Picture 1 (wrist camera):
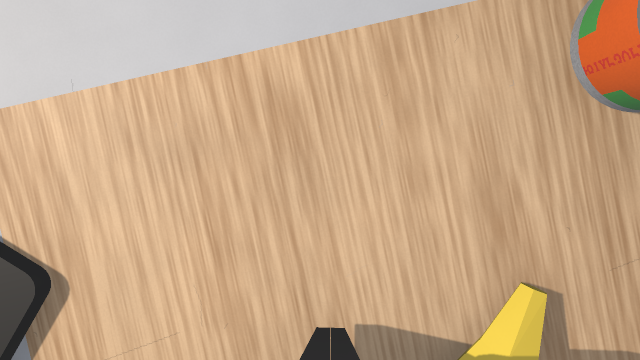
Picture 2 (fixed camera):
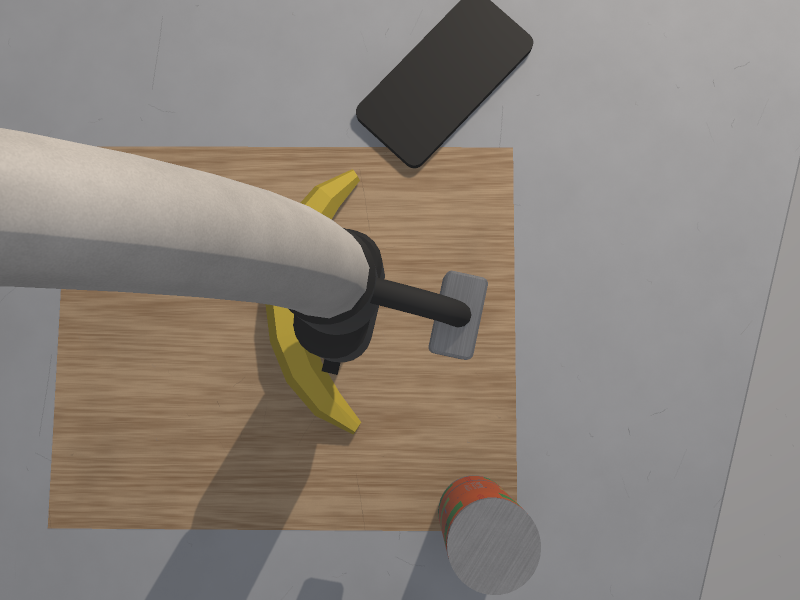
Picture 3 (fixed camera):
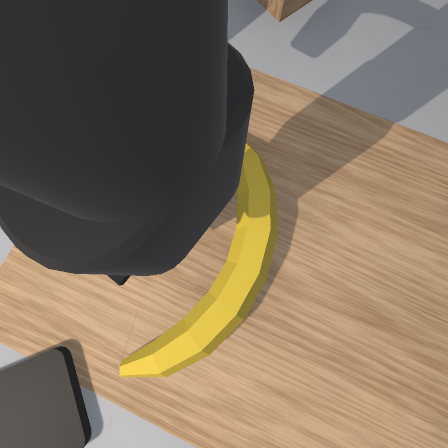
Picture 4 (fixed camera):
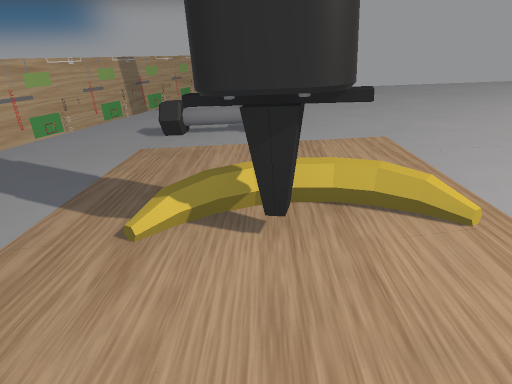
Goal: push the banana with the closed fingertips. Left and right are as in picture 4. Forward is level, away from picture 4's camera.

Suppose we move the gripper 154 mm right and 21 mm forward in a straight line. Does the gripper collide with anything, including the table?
Yes
